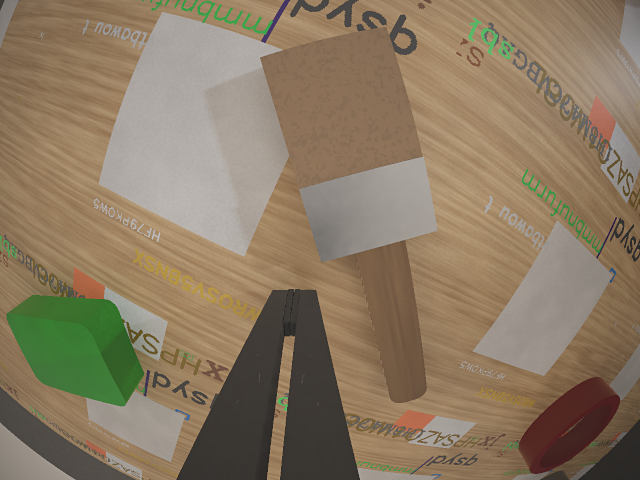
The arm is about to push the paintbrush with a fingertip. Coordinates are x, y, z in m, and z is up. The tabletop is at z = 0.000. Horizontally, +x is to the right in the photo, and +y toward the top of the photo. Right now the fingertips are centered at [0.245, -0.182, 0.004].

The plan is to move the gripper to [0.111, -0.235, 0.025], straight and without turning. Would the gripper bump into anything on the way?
Yes.

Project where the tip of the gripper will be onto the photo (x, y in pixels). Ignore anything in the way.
[62, 381]
